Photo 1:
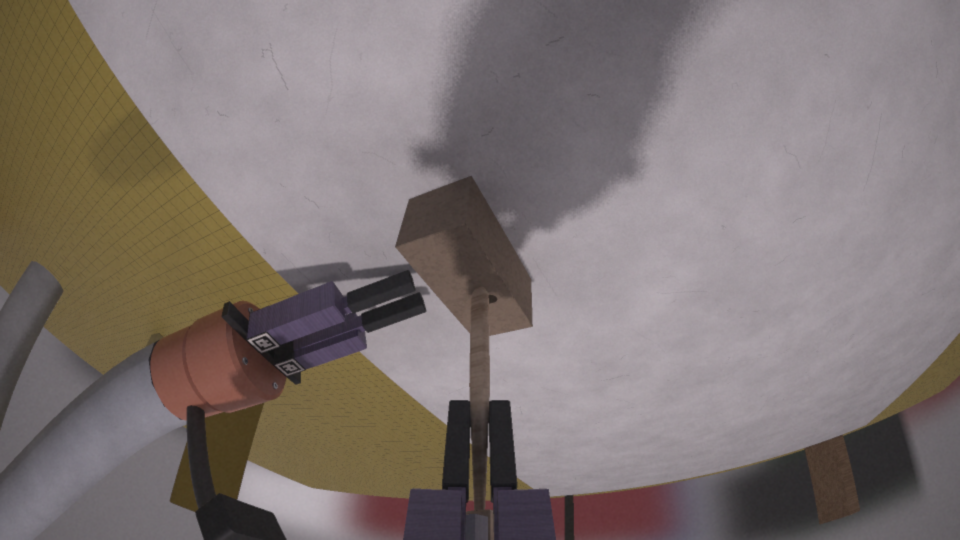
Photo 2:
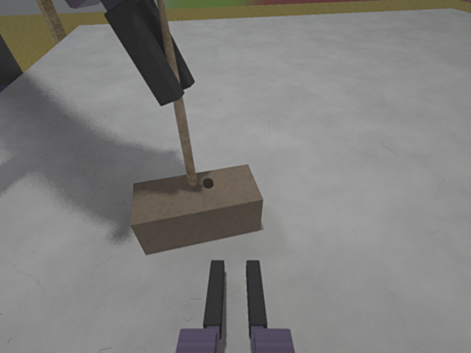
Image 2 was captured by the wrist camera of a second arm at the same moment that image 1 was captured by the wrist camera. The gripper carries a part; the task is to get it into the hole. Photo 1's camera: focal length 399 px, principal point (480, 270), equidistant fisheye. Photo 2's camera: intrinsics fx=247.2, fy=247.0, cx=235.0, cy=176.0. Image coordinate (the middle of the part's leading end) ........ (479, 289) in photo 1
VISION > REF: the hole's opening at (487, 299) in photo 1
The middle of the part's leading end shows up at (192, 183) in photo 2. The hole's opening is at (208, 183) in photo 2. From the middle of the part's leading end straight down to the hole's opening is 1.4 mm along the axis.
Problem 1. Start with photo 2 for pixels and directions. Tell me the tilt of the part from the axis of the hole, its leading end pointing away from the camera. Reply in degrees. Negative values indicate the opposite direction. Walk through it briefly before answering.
If it were straight, the part would be seen about 45° from end-on
It's seen about 49° from end-on
Its tail end leans 49 - 45 = 4° away from the camera, so its leading end points towards the camera
=> -4
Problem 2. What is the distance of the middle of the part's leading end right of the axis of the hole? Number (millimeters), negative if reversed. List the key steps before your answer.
Leading end at (192, 183), hole at (208, 183)
Gap along the axis ≈ 1.4 mm
Pushed straight in, it lands at (193, 185)
Its miss has a component of 15.2 px left
Scale that way ≈ 1.44 px/mm
Offset = 15.2 / 1.44 = 10.6 mm
=> -10.6
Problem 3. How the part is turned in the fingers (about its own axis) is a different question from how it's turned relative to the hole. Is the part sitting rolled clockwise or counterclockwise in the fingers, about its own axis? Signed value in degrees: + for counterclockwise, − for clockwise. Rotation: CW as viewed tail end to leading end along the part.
+29
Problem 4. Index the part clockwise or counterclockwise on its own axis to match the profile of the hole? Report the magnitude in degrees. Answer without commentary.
clockwise, 4°
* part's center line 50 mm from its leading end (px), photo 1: (479, 378)
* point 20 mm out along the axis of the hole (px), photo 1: (485, 331)
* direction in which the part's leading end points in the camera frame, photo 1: [0.00, -0.73, 0.68]
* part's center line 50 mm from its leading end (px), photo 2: (181, 118)
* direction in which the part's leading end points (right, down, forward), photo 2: [0.02, 0.76, 0.65]
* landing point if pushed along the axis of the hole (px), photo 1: (479, 287)
